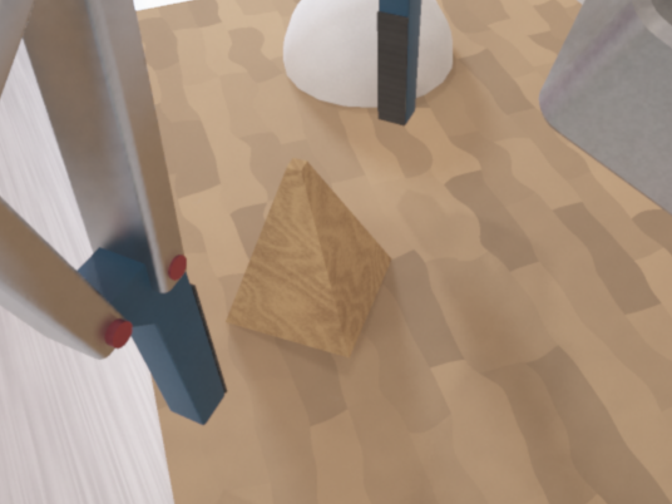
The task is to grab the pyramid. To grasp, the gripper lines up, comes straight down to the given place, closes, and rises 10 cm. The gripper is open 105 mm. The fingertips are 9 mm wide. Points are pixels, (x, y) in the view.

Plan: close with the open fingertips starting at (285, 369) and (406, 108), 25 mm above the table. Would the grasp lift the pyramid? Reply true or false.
true
